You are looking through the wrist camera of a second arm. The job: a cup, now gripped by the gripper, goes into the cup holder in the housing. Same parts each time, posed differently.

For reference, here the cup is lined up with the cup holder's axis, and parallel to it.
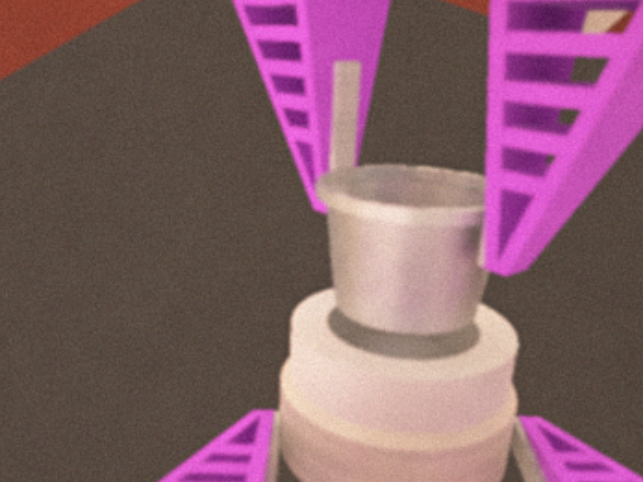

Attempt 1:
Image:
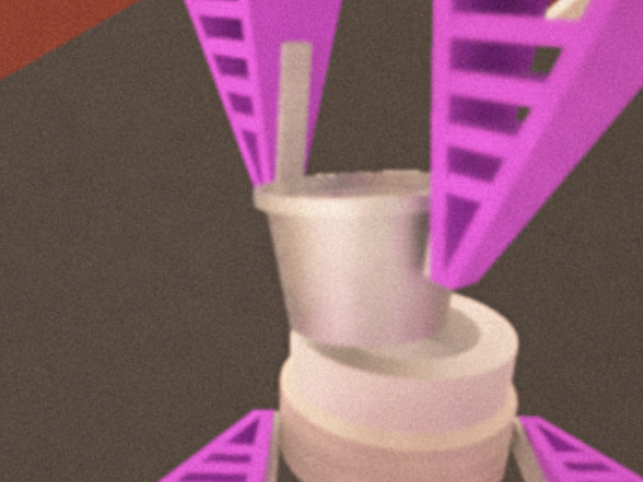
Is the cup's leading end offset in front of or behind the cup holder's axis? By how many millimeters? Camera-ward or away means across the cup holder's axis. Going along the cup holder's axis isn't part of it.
In front, 11.4 mm
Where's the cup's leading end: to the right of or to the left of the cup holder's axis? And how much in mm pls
Left, 5.3 mm
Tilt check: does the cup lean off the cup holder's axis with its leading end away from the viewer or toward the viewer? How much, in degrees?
Toward, 5.0°
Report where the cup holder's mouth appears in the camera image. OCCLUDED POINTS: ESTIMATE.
[402, 323]
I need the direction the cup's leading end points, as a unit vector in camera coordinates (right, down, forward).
[0.05, 0.96, 0.27]

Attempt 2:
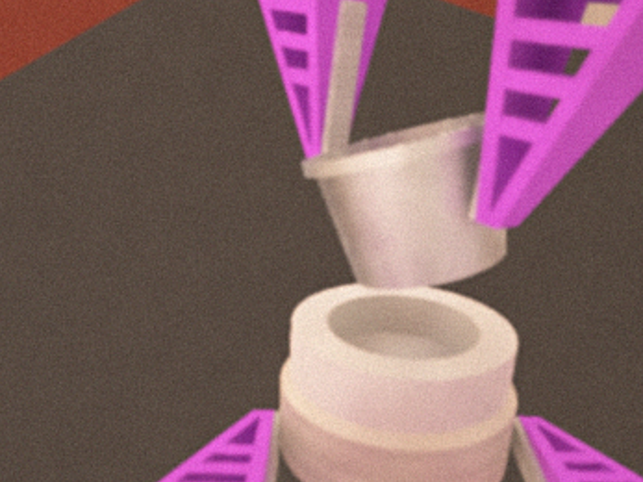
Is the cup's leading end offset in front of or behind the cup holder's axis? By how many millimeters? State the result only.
In front, 2.9 mm
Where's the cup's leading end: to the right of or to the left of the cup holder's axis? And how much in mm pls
Right, 3.1 mm
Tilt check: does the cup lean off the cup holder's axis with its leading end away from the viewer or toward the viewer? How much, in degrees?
Toward, 2.8°
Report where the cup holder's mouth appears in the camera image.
[402, 323]
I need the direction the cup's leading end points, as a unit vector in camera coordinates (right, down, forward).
[0.24, 0.94, 0.26]

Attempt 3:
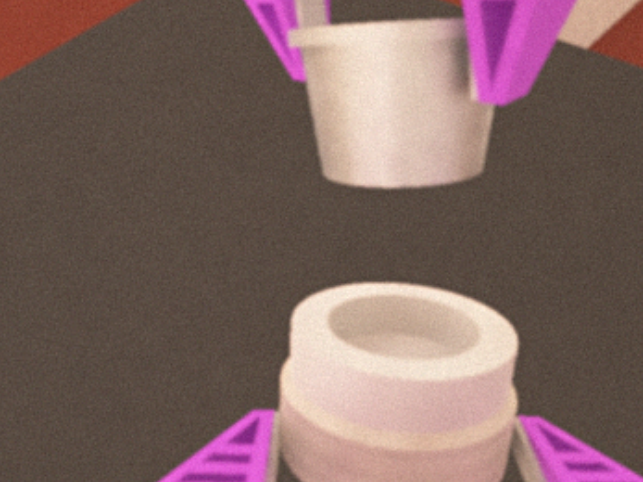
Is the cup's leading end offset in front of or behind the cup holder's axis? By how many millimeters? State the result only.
In front, 3.3 mm
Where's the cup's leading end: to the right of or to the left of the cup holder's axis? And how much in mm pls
Left, 2.4 mm
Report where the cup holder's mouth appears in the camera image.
[402, 323]
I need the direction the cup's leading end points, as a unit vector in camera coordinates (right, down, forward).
[0.05, 0.93, 0.36]

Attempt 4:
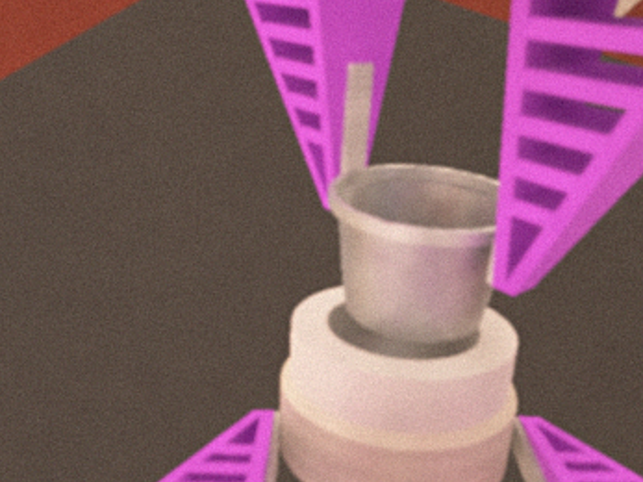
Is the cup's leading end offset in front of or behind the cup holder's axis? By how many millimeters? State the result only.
Behind, 2.6 mm
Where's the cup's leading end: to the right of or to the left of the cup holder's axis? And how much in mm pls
Right, 1.3 mm
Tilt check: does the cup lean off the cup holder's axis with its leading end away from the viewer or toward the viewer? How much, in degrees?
Away, 5.9°
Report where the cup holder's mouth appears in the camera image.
[402, 323]
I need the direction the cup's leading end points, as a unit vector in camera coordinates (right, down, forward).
[-0.05, 0.89, 0.46]

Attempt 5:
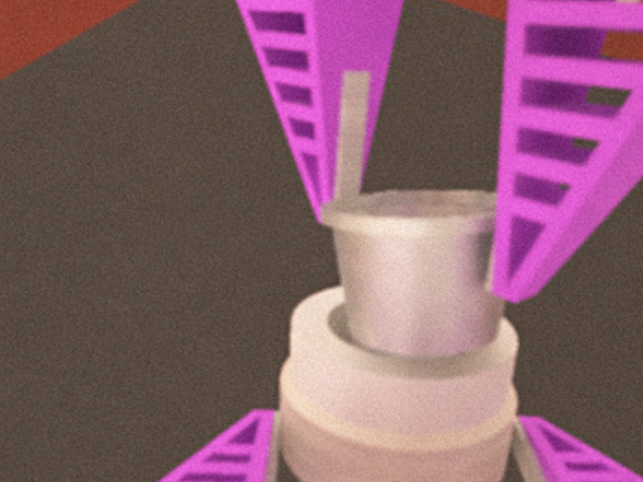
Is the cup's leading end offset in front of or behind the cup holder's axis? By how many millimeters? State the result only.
In front, 5.1 mm
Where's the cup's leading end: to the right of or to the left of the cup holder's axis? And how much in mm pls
Right, 3.2 mm
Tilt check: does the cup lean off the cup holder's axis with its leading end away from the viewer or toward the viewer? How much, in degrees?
Toward, 5.4°
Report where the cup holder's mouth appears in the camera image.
[402, 323]
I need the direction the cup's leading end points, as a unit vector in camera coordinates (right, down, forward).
[0.03, 0.97, 0.26]

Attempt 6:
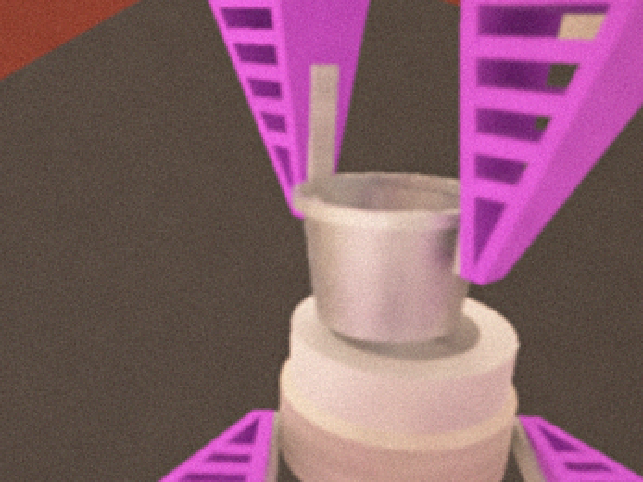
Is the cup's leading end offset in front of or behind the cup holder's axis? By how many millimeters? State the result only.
In front, 2.8 mm
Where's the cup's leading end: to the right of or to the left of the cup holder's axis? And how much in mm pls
Left, 2.6 mm
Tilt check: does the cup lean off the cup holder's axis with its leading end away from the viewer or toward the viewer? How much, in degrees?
Toward, 1.4°
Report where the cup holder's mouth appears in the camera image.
[402, 323]
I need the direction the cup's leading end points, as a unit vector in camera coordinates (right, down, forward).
[-0.02, 0.94, 0.33]

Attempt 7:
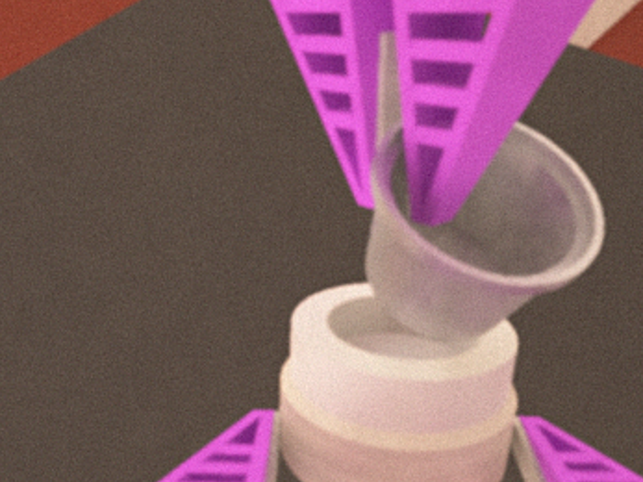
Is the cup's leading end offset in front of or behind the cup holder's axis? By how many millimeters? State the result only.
In front, 3.6 mm
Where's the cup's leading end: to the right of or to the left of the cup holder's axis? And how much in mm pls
Right, 4.6 mm
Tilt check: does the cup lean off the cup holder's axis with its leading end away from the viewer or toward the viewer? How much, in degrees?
Away, 31.2°
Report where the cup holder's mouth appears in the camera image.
[402, 323]
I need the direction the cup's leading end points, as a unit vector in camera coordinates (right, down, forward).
[-0.19, 0.57, 0.80]
